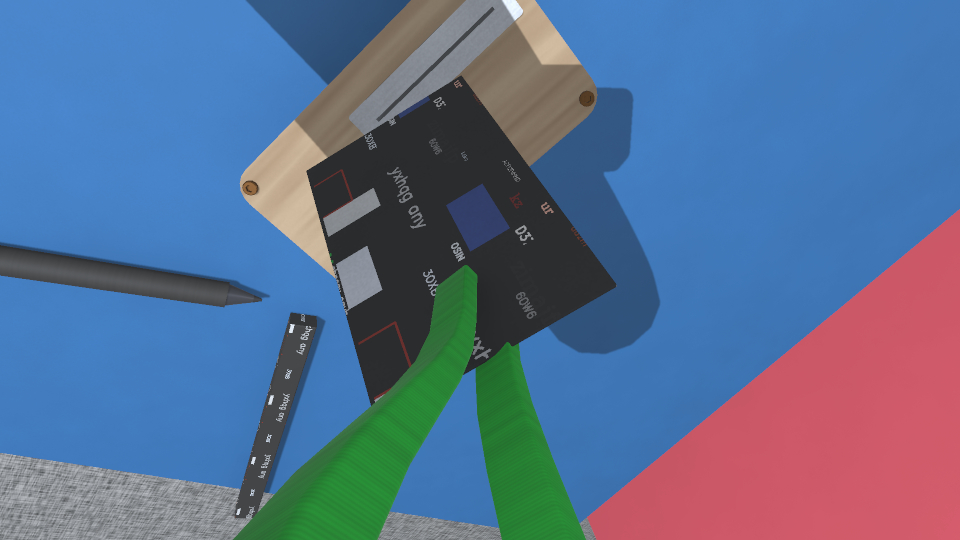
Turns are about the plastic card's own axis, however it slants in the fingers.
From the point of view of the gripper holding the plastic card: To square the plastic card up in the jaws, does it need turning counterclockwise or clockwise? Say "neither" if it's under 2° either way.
Counterclockwise
